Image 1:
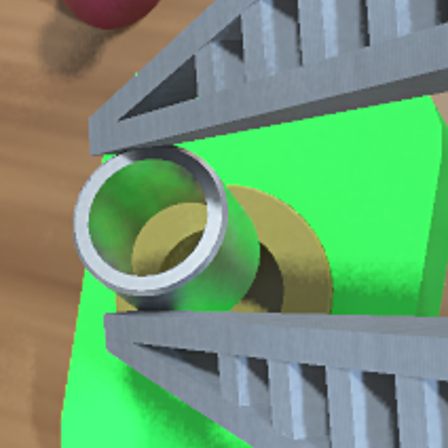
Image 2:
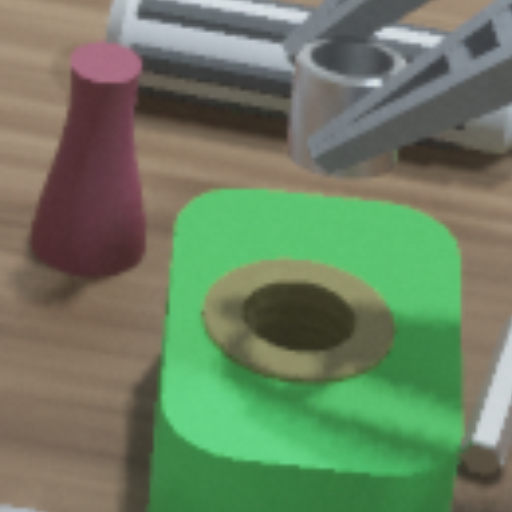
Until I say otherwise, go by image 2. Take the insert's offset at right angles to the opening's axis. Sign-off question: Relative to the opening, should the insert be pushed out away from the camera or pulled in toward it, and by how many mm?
In toward the camera, 3.3 mm
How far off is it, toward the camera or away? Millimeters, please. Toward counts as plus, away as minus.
-3.3 mm
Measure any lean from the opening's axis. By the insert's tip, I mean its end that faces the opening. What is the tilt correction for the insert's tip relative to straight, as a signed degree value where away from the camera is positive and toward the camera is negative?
+10°
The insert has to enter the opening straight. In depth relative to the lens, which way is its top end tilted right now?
Away from the lens
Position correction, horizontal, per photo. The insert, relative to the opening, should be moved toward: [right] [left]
Left
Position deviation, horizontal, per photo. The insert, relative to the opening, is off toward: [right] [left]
Right
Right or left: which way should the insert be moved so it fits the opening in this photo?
left
